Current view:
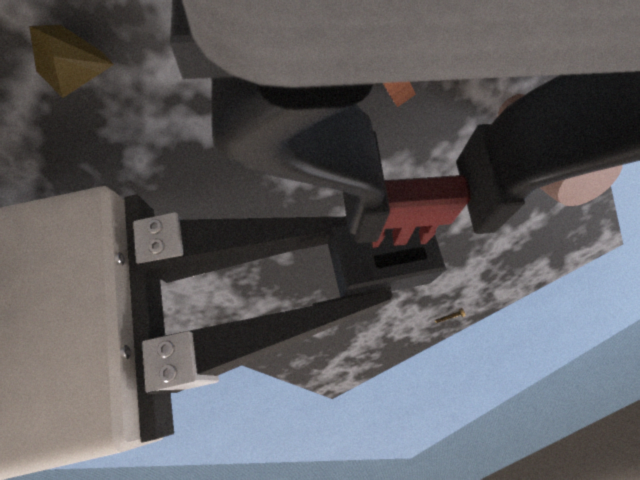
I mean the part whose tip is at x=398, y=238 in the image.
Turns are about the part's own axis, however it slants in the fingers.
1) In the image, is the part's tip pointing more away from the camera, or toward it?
Away
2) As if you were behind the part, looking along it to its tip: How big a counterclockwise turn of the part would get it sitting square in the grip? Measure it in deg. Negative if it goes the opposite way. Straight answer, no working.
2
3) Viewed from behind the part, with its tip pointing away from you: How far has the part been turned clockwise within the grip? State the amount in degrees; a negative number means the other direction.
2
